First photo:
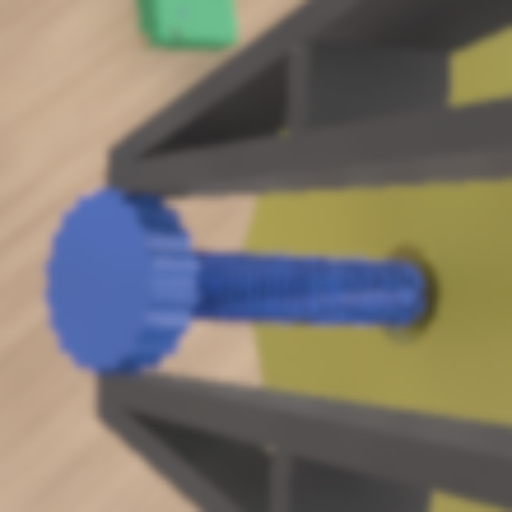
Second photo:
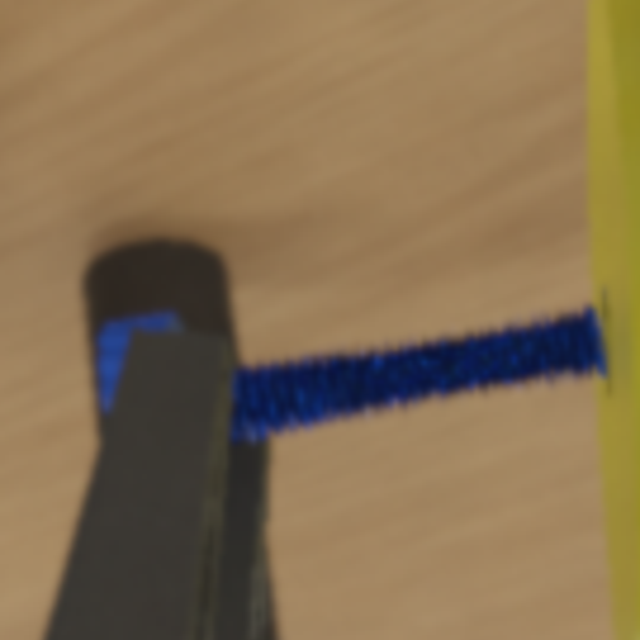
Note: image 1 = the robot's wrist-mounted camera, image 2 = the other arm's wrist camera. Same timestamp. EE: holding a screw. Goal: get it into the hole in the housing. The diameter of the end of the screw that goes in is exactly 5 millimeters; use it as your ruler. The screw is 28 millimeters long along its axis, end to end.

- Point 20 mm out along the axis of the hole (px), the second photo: (274, 354)
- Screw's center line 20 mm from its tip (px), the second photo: (270, 398)
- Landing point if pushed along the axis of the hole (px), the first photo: (405, 294)
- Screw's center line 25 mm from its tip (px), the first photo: (135, 282)
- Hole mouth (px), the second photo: (606, 340)
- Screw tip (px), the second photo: (600, 340)
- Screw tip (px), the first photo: (401, 294)
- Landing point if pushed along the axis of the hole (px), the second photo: (606, 340)
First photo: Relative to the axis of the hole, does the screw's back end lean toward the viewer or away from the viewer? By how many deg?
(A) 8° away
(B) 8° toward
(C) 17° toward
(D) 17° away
B
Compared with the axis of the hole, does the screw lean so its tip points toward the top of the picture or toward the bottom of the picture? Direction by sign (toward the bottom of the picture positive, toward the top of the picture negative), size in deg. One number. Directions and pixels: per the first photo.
0
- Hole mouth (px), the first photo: (405, 294)
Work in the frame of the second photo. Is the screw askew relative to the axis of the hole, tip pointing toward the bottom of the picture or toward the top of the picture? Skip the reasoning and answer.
Up
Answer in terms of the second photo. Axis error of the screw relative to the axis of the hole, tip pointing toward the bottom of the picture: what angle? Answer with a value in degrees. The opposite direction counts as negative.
-7
